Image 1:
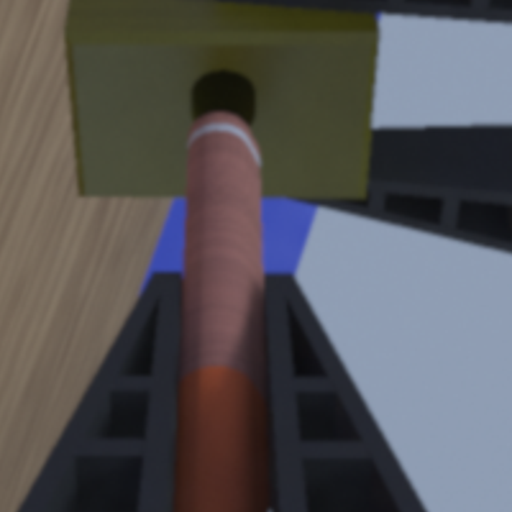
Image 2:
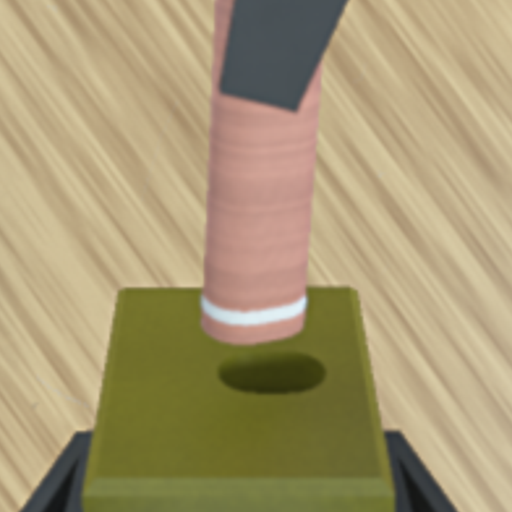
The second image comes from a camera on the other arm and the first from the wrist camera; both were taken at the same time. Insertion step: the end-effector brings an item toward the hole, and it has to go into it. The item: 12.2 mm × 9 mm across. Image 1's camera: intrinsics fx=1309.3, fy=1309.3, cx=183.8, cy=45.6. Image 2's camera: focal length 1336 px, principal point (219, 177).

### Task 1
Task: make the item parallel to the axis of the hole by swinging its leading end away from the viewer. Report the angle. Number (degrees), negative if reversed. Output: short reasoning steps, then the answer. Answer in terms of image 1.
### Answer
Leading end at (224, 145)
50 mm back along its center line: (222, 420)
If it were straight, that would be at (224, 435)
The difference has a component of 13.7 px toward the viewer
At about 5.53 px/mm, that's 13.7 / 5.53 = 2.5 mm
Its back end leans asin(2.5 / 50) = 3° that way, so its leading end points away from the viewer
=> -3

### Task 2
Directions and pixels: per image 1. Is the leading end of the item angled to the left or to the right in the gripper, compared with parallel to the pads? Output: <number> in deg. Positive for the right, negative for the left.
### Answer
0

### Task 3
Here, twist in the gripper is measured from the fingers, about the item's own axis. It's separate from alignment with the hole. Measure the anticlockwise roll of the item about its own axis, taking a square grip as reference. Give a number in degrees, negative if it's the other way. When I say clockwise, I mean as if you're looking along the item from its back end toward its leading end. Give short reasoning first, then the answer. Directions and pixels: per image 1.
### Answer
Across its leading end, its midline runs from (196, 155) to (252, 135)
Square in the fingers, that would run from (193, 145) to (255, 146)
So it's rolled about 25° anticlockwise
=> 25

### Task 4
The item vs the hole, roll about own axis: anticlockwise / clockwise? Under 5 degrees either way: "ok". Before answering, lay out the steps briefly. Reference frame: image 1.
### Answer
Across its leading end, its midline runs from (196, 155) to (252, 135)
Matched to the hole, that would run from (193, 145) to (255, 146)
So it's rolled about 25° anticlockwise
=> Anticlockwise

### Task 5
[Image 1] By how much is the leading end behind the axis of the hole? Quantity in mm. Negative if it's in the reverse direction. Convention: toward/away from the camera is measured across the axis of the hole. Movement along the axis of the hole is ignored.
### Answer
2.3

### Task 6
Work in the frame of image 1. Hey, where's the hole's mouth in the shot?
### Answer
(223, 104)

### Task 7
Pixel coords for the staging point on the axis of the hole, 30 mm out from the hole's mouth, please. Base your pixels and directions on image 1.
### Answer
(223, 251)

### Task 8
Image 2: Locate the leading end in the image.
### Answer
(252, 322)

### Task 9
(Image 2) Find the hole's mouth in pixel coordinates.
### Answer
(271, 371)

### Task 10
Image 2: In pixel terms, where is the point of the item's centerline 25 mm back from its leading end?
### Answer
(264, 120)

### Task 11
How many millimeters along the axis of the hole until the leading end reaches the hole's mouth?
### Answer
6.8 mm

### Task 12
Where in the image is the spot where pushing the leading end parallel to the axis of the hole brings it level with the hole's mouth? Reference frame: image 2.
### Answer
(252, 372)

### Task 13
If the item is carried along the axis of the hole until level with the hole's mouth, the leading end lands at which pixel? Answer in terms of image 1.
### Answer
(224, 115)
